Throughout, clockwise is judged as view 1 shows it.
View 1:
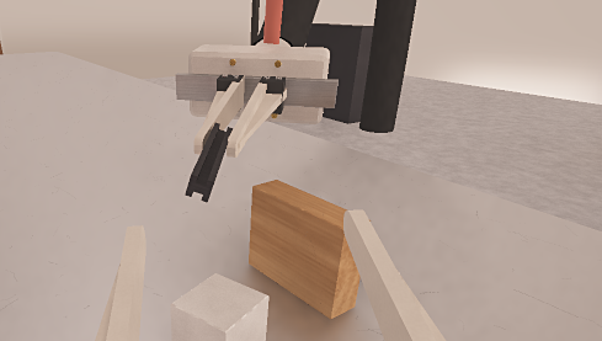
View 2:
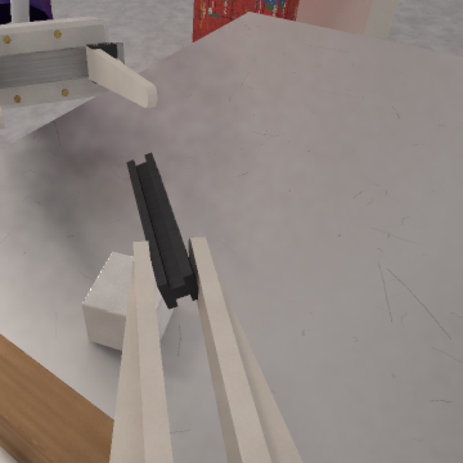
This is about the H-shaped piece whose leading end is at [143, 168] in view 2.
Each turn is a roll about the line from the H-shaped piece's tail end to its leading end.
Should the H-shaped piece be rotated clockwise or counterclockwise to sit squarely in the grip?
Counterclockwise
